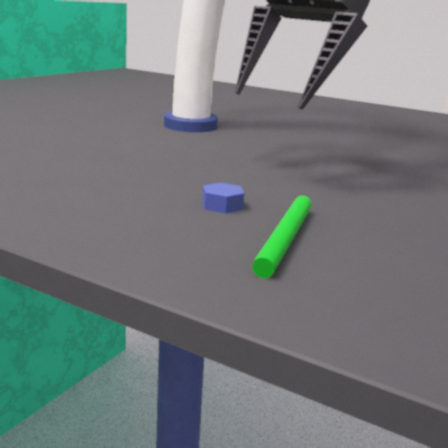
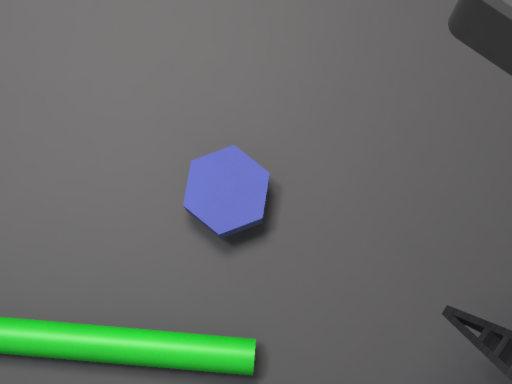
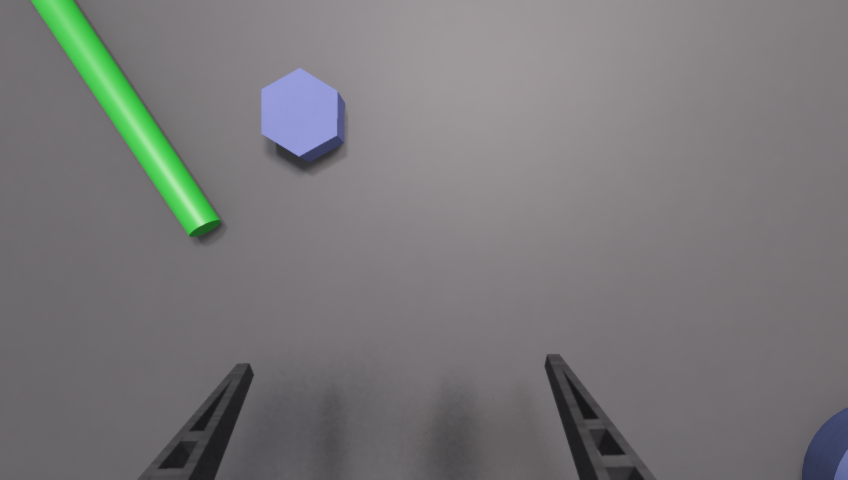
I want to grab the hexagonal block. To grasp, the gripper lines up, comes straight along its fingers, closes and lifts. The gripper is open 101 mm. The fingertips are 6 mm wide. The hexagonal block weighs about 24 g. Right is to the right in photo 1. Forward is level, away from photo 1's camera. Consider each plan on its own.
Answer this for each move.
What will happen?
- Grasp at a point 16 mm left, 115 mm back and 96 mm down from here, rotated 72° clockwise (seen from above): A finger hits the table on the way in.
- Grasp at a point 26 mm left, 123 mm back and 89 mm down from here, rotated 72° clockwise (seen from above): A finger catches its edge, and pushes it aside.
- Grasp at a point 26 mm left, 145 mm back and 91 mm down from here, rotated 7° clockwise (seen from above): A finger hits the hexagonal block on the way in.
